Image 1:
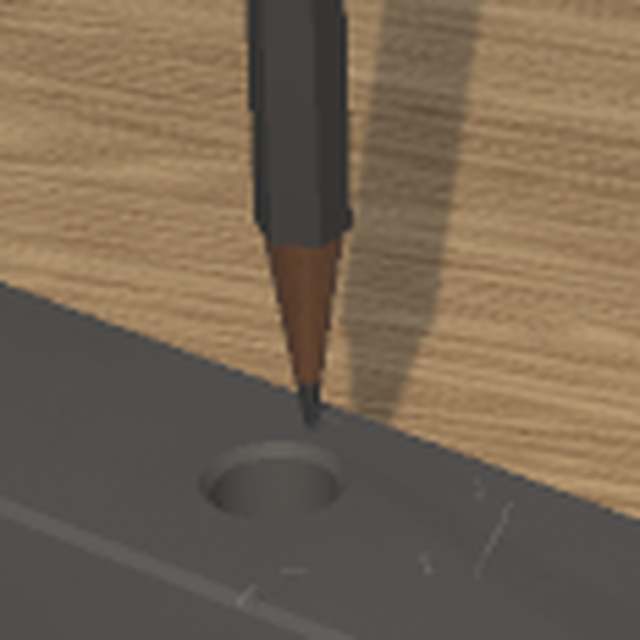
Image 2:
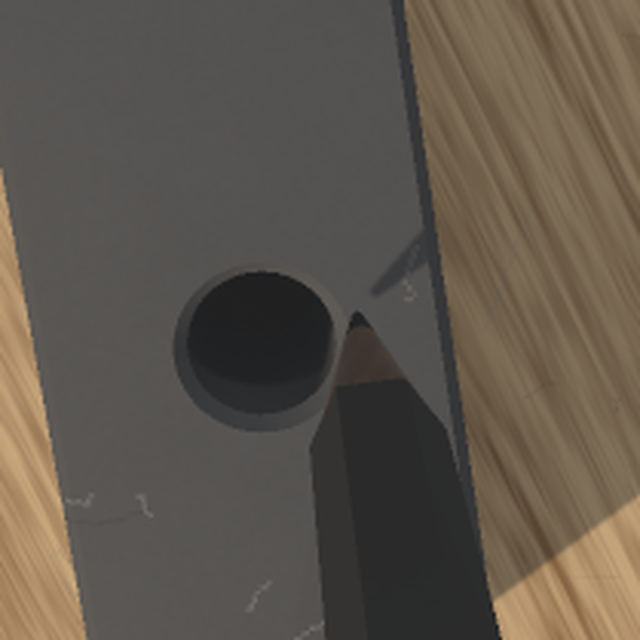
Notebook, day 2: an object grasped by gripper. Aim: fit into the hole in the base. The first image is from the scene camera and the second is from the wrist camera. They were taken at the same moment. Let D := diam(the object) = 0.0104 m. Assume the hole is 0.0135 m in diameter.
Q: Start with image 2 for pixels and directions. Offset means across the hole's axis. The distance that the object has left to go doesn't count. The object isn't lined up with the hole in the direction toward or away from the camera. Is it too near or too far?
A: Too near
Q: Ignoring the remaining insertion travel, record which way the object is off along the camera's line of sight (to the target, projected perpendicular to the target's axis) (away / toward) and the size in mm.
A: Toward, 2.5 mm
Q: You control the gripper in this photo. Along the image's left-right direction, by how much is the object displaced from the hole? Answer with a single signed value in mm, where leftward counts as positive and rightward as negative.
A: -8.8 mm
